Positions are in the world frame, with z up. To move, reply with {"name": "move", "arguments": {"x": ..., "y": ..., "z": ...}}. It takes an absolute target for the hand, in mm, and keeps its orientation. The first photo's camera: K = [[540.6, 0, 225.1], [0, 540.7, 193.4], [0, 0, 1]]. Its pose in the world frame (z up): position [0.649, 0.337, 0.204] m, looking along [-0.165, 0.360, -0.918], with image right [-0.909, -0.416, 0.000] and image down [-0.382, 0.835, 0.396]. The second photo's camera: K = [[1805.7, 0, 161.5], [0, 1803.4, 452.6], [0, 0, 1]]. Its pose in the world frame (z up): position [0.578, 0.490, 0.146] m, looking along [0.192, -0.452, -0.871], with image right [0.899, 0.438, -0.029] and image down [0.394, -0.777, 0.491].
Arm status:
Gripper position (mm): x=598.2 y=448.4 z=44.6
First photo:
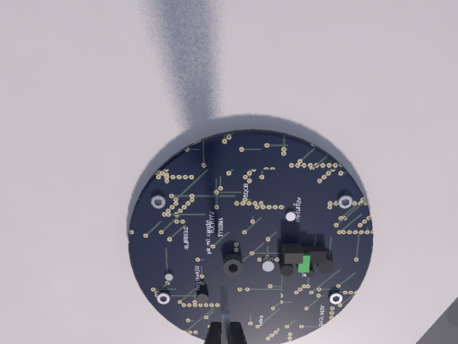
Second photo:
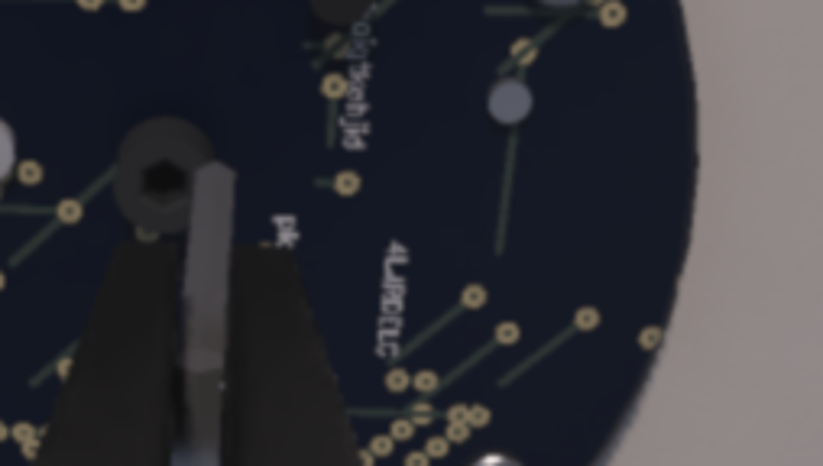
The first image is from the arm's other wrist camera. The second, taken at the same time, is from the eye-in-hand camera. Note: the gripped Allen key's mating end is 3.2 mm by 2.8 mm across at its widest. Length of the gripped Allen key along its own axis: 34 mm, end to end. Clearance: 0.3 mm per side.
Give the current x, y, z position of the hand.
x=598.2 y=448.4 z=44.6

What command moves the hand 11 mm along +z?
{"name": "move", "arguments": {"x": 598.2, "y": 448.4, "z": 55.6}}

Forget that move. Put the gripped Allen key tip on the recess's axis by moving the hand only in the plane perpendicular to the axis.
{"name": "move", "arguments": {"x": 596.3, "y": 443.1, "z": 44.6}}
